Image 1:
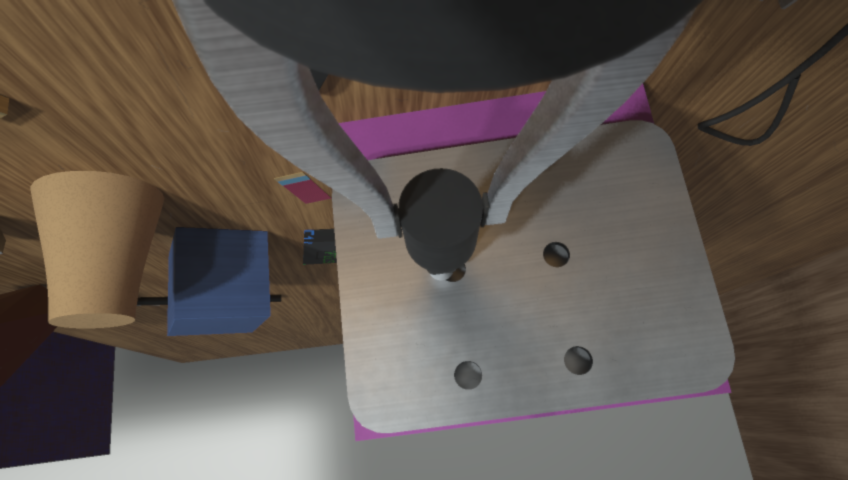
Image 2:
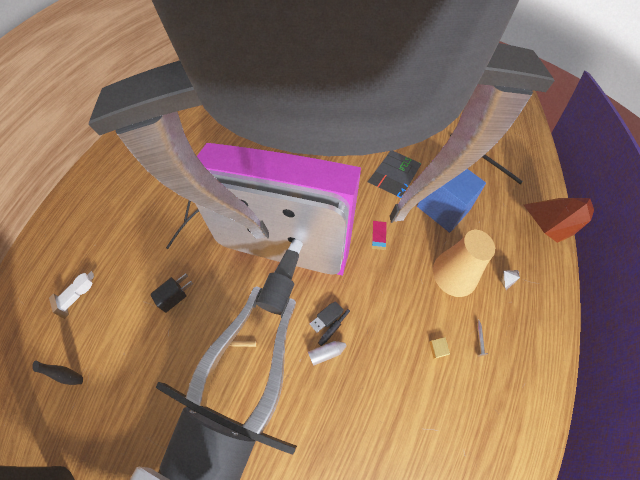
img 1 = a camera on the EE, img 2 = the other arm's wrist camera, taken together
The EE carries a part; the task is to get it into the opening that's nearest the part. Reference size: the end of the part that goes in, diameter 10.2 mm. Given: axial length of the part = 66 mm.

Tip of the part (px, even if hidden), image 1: (441, 268)
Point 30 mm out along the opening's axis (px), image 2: (282, 269)
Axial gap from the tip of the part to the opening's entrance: 0 mm
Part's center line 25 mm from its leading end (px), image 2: (287, 266)
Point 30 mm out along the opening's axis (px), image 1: (449, 247)
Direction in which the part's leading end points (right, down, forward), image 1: [0.03, 0.31, 0.95]
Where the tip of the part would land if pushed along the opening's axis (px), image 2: (297, 242)
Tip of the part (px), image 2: (297, 242)
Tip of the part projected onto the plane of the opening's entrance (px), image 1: (441, 268)
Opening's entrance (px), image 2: (292, 240)
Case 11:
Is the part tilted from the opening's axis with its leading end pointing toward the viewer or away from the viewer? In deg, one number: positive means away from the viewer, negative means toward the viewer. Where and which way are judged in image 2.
-1
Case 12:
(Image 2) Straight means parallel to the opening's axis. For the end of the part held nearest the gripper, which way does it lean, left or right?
left
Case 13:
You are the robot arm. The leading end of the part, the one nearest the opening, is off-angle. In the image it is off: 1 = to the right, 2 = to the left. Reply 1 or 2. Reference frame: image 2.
1
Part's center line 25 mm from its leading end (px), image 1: (440, 249)
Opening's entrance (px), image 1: (452, 269)
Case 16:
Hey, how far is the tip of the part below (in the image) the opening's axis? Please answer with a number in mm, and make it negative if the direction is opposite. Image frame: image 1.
0
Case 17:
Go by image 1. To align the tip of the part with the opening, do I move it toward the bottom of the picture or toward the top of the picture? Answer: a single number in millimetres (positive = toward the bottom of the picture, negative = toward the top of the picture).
0
